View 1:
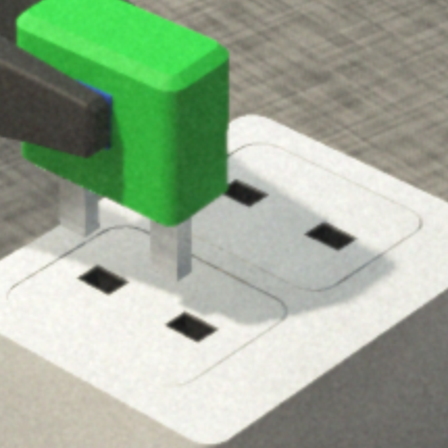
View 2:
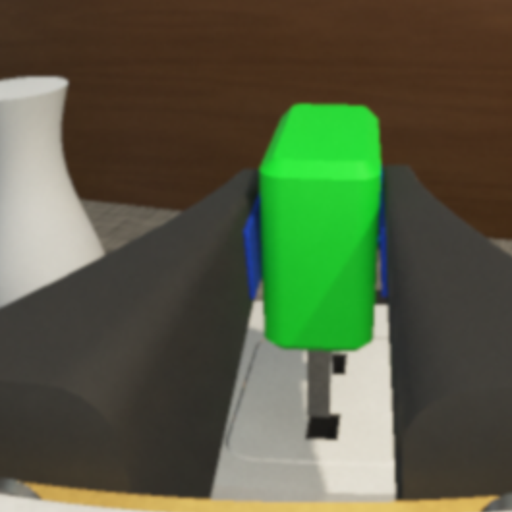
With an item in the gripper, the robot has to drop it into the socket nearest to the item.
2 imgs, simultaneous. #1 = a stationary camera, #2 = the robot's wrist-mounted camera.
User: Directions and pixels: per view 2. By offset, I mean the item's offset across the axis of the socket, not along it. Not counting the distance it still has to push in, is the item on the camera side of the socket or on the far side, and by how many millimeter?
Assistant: On the camera side, 6 mm.
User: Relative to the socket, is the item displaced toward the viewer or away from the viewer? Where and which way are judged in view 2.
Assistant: Toward the viewer
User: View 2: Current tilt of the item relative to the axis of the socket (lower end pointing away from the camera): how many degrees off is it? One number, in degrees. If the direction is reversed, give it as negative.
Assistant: 0
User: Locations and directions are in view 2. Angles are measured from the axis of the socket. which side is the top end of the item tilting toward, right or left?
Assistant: right
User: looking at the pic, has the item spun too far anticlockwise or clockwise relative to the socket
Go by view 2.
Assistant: anticlockwise
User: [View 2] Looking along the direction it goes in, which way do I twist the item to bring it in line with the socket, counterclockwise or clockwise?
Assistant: Twist it 2° clockwise.
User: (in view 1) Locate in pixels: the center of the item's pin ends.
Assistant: (124, 250)
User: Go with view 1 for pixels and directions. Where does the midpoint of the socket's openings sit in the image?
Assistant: (146, 303)
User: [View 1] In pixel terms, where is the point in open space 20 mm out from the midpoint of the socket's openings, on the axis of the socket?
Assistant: (148, 213)
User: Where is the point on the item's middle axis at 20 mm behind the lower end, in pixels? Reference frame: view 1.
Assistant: (123, 161)
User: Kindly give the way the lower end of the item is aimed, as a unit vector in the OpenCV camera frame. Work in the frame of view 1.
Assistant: [0.04, 0.79, 0.61]
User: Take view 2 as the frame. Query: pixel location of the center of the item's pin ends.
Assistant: (322, 373)
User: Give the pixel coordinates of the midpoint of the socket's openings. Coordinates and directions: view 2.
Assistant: (328, 392)
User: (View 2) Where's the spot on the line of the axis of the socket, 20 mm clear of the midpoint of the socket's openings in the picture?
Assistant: (325, 308)
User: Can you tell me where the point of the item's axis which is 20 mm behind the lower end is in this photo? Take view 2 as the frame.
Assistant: (323, 281)
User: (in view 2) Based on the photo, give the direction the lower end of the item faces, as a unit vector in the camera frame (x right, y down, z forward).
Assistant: [-0.02, 0.96, 0.28]
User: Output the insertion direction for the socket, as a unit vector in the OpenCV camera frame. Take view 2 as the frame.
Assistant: [0.01, 0.96, 0.28]
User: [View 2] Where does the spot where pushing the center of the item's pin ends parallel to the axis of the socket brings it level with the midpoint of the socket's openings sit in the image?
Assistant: (323, 410)
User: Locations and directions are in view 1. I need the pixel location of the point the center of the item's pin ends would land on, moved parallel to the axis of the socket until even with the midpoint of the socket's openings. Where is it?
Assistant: (124, 290)
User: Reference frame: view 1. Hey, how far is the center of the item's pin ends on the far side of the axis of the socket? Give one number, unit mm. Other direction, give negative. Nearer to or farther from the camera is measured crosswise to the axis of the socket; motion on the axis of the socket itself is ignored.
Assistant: 4
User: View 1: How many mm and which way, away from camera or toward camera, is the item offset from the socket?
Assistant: 4 mm away from the camera.
